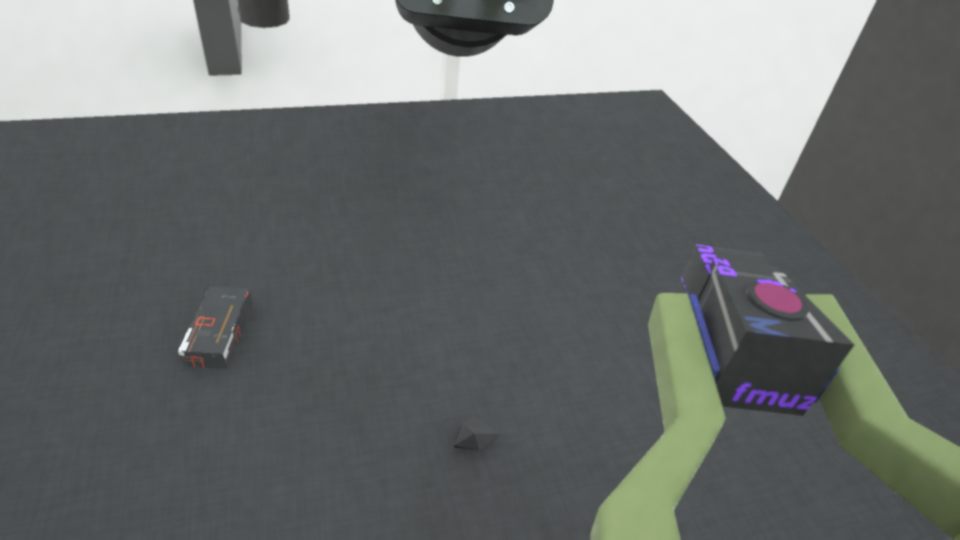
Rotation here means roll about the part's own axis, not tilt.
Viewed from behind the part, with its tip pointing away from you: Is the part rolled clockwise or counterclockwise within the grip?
Clockwise
